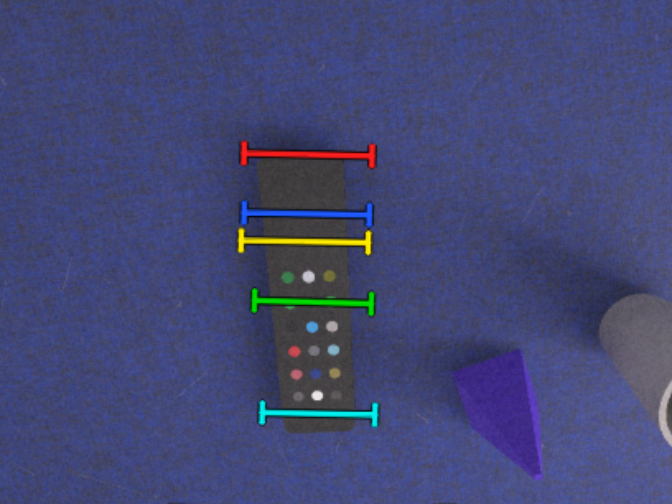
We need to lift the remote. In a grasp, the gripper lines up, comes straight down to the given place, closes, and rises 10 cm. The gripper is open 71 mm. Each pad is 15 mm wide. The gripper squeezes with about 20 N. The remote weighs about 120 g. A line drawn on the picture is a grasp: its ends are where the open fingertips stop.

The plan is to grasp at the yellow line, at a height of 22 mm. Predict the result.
The fingers miss it, and close on air.
